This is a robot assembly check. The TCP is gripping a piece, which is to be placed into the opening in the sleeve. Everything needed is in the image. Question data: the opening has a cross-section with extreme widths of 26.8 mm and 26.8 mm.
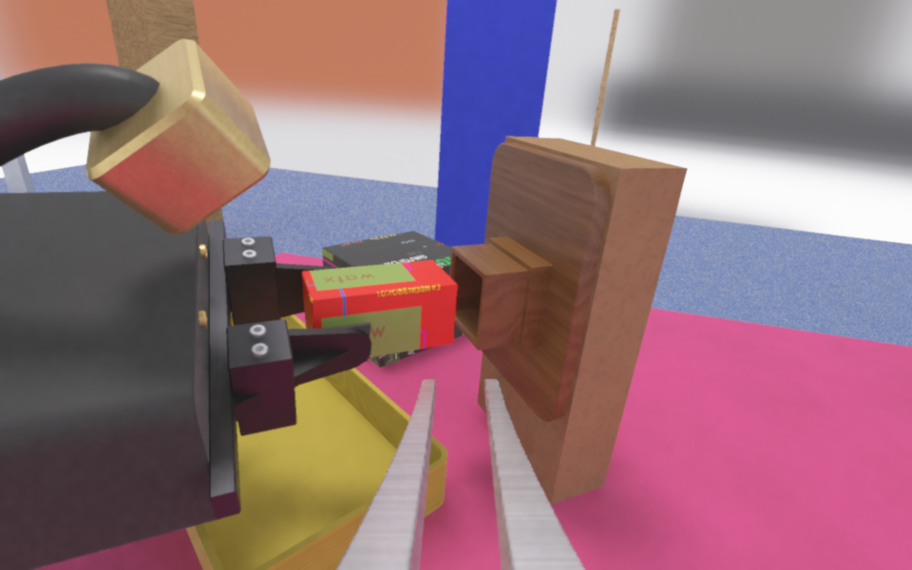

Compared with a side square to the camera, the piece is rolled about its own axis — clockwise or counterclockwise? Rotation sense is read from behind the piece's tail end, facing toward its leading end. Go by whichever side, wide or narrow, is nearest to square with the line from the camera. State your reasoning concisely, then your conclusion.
Across its leading end, its midline runs from (441, 327) to (445, 272)
Square to the camera, that would run from (447, 330) to (439, 270)
So it's rolled about 28° clockwise
Answer: clockwise
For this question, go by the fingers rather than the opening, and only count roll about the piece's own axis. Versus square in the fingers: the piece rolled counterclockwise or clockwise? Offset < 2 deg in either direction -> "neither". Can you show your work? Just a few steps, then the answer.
Across its leading end, its midline runs from (441, 327) to (445, 272)
Square in the fingers, that would run from (438, 323) to (448, 276)
So it's rolled about 14° counterclockwise
Answer: counterclockwise
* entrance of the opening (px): (464, 296)
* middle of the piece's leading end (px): (443, 300)
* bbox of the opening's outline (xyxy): [449, 255, 481, 340]
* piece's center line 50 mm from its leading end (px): (315, 316)
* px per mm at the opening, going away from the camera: 1.0
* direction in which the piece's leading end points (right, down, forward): [0.91, -0.11, 0.40]
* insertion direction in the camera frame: [0.91, -0.11, 0.40]
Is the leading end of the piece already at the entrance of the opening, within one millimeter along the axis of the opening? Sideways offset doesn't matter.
no
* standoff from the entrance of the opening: 9.3 mm
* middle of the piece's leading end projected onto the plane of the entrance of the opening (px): (464, 297)
